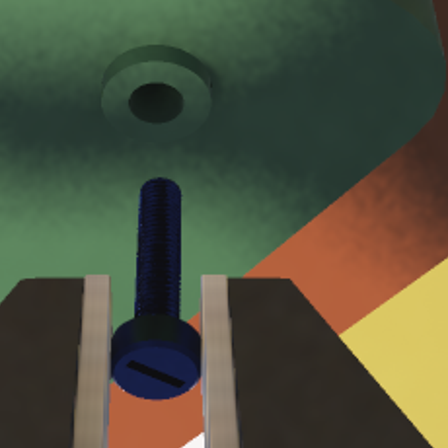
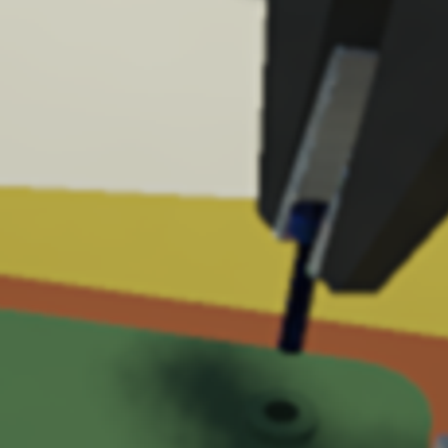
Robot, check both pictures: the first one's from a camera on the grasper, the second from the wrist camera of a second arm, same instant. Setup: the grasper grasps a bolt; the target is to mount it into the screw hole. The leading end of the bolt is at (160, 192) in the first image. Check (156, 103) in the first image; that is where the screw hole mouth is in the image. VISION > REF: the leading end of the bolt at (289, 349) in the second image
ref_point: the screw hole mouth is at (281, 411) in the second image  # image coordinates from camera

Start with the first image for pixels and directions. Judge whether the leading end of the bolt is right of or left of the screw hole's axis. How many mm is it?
right, 0.5 mm

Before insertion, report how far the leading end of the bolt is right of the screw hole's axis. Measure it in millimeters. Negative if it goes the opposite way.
+0.5

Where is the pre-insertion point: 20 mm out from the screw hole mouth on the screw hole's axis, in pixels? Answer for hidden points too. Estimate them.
(154, 256)

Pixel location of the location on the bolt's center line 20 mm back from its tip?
(156, 356)

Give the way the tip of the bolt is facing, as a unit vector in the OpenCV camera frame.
[0.00, -0.71, 0.70]

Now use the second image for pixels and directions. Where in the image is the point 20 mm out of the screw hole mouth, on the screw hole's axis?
(296, 299)

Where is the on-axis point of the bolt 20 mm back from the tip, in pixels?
(314, 223)

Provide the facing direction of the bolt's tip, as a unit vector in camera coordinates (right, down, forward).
[-0.09, 0.80, 0.60]

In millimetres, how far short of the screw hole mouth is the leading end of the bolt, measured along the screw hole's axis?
11.9 mm

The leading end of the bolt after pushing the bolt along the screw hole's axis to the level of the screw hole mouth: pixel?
(281, 413)

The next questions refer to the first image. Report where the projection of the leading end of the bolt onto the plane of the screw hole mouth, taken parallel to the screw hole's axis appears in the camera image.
(161, 105)
